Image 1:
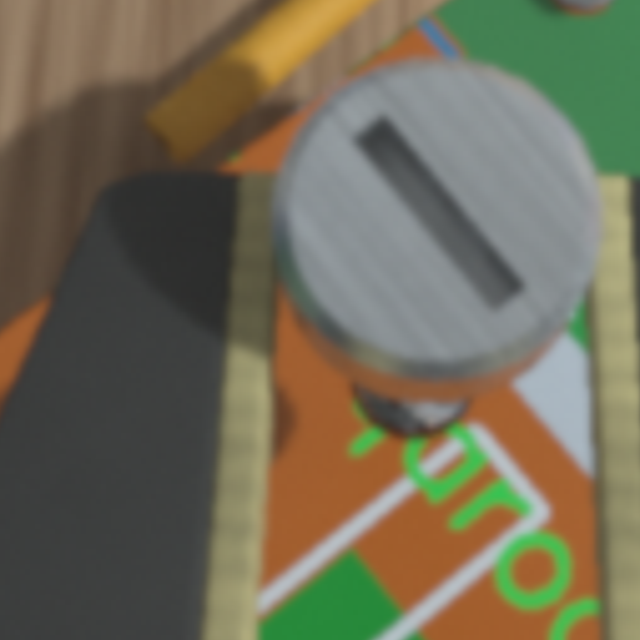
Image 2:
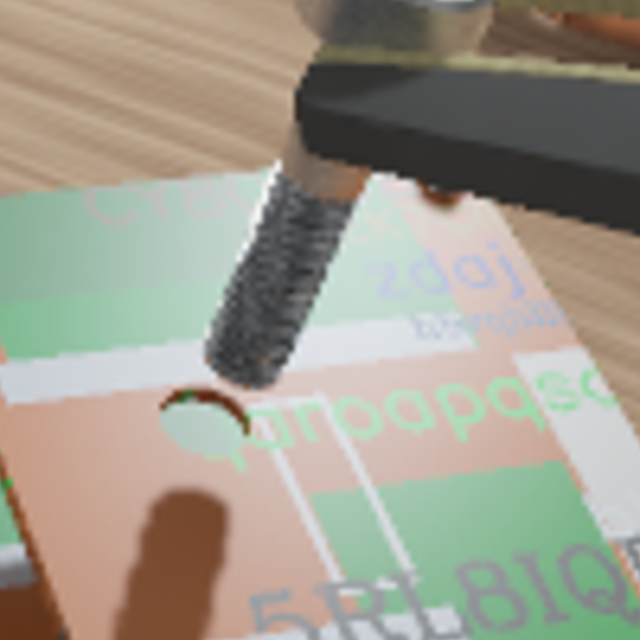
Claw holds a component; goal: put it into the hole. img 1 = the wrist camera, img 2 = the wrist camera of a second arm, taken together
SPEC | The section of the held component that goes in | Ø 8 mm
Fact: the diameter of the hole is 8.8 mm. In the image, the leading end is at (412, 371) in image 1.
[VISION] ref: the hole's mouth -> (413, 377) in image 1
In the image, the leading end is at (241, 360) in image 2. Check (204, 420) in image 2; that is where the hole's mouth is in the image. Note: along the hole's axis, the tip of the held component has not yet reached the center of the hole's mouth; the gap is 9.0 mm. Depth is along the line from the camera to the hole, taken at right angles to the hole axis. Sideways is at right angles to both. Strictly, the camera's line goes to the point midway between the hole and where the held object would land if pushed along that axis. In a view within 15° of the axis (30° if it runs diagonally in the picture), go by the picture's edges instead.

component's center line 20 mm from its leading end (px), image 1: (420, 317)
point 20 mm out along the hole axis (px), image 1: (412, 296)
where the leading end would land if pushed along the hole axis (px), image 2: (222, 428)
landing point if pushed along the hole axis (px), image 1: (412, 403)
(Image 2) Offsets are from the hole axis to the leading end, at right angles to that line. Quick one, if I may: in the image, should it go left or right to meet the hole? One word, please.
left
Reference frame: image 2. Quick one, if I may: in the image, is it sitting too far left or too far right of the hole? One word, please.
right
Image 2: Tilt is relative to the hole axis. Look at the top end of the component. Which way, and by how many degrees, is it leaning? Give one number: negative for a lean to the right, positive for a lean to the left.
-6°
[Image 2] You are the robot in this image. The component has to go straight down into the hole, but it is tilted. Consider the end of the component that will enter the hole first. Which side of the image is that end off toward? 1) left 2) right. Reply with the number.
1
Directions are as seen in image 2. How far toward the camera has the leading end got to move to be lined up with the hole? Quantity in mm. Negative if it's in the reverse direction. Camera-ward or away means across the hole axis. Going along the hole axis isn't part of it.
-0.3
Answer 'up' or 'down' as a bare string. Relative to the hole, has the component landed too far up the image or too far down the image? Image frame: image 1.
down
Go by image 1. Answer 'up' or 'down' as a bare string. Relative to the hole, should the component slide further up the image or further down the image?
up
